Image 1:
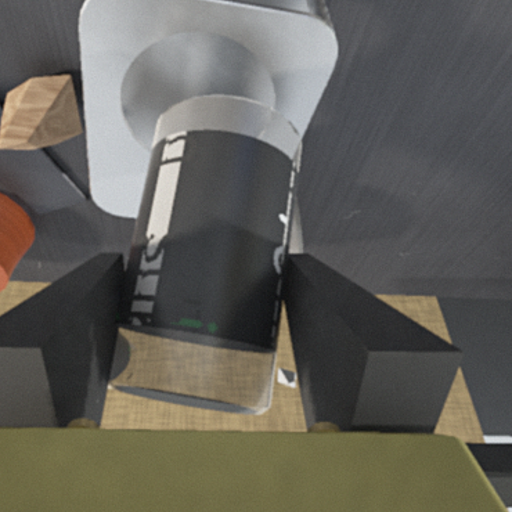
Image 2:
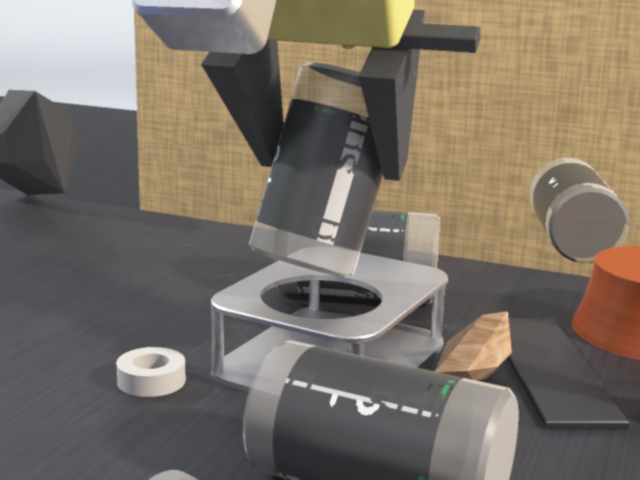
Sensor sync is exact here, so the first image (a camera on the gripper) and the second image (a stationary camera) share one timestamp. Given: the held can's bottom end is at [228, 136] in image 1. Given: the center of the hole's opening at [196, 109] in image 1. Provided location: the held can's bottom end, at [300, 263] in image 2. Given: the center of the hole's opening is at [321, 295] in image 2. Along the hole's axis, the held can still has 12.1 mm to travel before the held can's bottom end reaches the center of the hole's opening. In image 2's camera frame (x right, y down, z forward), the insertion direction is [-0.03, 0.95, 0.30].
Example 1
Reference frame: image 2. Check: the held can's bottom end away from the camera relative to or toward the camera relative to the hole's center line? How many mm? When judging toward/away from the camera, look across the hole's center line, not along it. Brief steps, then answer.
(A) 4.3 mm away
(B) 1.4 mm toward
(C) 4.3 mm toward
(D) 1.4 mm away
Image 2: leading end at [300, 263], hole at [321, 295]
Image 1: leading end at [228, 136], hole at [196, 109]
Let g be the gap along the axis, d the offset away from image 2's camera, and s the offset to the right in image 2
s ≈ -9.0 mm
In image 2 it looks 12.7 mm out along the axis: 0.93 g + 0.36 d = 12.7
In image 1 it looks 7.7 mm out along the axis: 0.59 g + 0.75 d + 0.29 s = 7.7
Solving: g = 12.0 mm, d = 4.3 mm
Answer: A
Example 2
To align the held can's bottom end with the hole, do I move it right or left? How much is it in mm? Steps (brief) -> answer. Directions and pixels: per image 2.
Leading end at [300, 263], hole at [321, 295]
Gap along the axis ≈ 12.1 mm
Pushed straight in, it lands at [299, 291]
Its miss has a component of 22.2 px left
Scale that way ≈ 2.46 px/mm
Offset = 22.2 / 2.46 = 9.0 mm
Answer: Right, 9.0 mm
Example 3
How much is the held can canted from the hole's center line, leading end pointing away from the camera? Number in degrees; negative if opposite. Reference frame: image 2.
-16
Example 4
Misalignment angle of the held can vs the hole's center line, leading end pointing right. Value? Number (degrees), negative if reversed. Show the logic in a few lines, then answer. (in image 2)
Leading end at [300, 263]
50 mm back along its center line: [334, 144]
If it were straight, that would be at [302, 142]
The difference has a component of 32.2 px right
At about 2.52 px/mm, that's 32.2 / 2.52 = 12.8 mm
Its back end leans asin(12.8 / 50) = 15° that way, so its leading end points left
Answer: -15
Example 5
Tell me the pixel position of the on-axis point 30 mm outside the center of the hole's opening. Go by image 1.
[195, 176]
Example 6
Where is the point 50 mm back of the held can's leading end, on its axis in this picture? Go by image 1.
[202, 295]
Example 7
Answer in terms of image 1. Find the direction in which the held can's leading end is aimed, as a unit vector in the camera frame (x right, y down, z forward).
[0.17, -0.96, 0.24]
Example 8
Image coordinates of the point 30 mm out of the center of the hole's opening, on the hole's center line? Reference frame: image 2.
[323, 224]
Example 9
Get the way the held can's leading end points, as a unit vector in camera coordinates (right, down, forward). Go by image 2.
[-0.28, 0.96, 0.03]
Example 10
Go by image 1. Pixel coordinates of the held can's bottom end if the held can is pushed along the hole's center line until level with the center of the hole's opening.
[227, 111]
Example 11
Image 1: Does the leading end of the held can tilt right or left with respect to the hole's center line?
Right
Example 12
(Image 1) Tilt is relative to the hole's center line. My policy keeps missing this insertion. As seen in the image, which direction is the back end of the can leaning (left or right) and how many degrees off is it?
Left, 9 degrees
